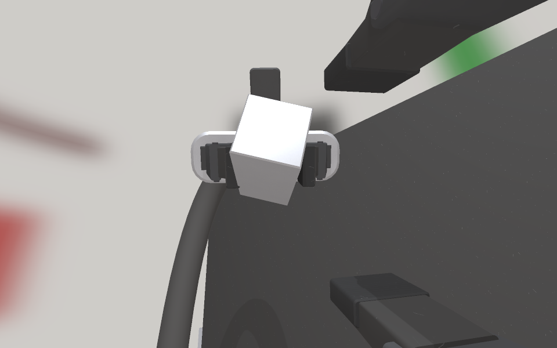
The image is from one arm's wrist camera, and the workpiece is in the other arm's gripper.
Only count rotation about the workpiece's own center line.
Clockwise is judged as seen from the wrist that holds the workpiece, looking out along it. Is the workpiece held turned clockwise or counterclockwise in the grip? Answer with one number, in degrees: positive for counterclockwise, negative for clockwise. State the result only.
15
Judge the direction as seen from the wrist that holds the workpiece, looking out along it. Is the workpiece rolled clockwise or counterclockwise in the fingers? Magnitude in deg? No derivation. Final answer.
counterclockwise, 15 degrees
